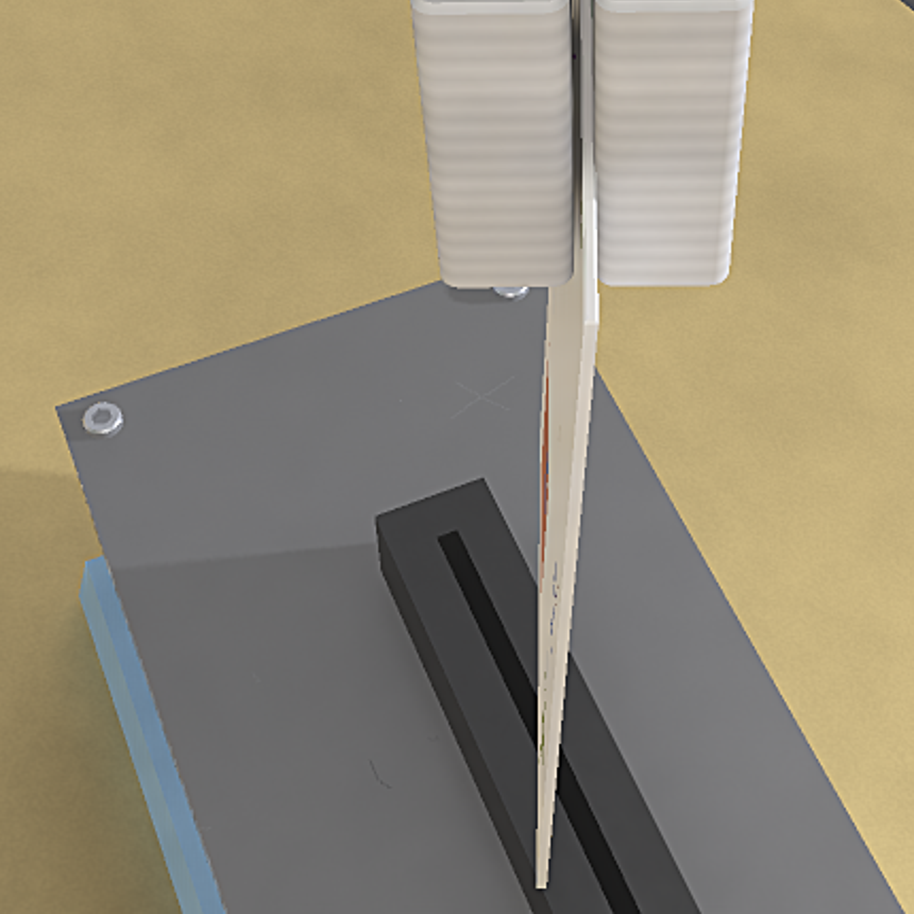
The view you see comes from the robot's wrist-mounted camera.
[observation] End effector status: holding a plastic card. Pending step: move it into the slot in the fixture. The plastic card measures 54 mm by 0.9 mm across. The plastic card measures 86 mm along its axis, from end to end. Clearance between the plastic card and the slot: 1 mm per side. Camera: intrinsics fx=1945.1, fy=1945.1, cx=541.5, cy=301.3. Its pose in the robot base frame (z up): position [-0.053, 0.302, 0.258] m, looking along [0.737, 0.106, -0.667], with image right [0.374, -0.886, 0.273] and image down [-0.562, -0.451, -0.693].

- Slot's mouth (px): x=535, y=720
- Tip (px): x=542, y=641
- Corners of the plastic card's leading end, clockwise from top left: x=540, y=443, x=548, y=443, x=546, y=875, x=536, y=875
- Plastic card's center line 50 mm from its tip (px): x=564, y=344
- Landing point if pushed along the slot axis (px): x=542, y=754

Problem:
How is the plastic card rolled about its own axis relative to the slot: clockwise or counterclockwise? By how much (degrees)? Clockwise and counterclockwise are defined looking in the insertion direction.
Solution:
Clockwise, 23.8 degrees

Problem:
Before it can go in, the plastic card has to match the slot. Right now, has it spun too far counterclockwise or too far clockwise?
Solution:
clockwise

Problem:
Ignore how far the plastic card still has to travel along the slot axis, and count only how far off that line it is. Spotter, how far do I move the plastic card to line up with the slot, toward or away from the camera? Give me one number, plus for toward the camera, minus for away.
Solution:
-4 mm

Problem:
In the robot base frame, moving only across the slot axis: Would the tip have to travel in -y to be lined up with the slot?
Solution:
No

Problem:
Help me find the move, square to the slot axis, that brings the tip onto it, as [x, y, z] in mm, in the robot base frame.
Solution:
[3.6, 2.5, 0.3]

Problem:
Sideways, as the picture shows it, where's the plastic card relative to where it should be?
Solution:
Too far right

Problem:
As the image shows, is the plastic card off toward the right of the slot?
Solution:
Yes

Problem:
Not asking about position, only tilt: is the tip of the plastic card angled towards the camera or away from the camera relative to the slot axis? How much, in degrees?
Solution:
Towards, 0.9 degrees

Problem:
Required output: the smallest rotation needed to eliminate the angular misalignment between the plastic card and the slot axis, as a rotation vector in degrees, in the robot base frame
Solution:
[-1, -2, 0]

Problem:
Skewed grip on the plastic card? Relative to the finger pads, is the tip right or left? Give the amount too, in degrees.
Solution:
Left, 3.4 degrees
